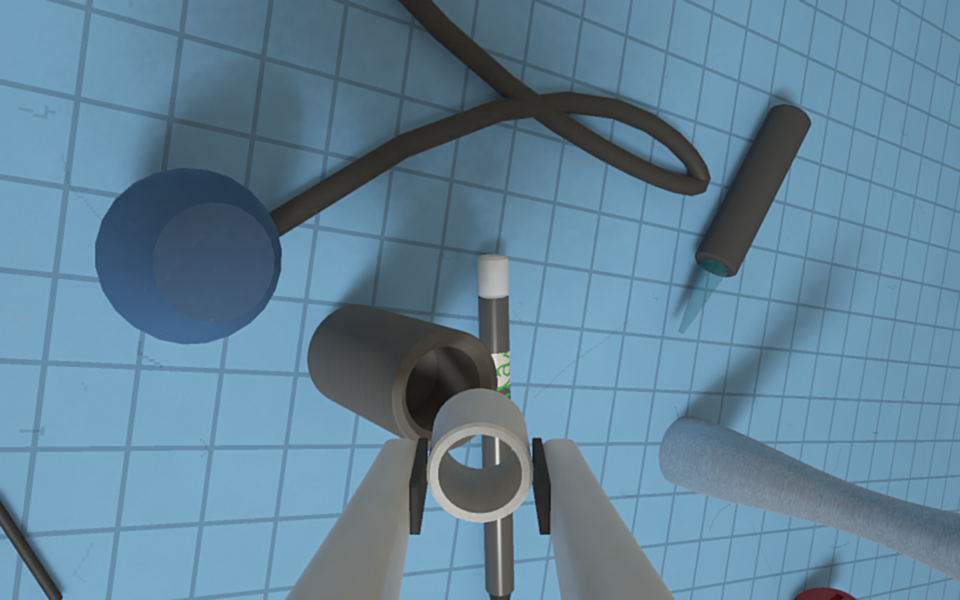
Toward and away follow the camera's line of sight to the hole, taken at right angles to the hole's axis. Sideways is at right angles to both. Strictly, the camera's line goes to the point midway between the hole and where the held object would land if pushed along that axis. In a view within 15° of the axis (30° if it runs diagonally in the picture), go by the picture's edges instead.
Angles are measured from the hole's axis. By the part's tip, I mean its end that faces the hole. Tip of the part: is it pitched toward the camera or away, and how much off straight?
Away, 29.2°
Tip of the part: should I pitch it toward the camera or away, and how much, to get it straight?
Toward, 29.2°
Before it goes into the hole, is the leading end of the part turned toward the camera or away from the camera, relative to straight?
away
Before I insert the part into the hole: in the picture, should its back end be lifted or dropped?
Lifted
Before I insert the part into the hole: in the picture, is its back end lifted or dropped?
Dropped
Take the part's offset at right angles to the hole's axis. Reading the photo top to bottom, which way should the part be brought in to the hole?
Toward the top
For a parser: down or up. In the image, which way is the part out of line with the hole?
down
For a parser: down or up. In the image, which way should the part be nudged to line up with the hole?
up
